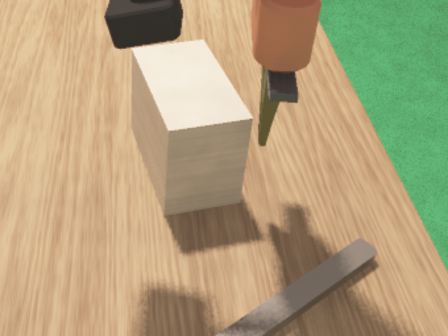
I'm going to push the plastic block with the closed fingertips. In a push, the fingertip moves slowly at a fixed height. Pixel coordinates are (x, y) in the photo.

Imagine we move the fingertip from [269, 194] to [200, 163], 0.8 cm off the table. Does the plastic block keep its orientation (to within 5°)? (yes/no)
no
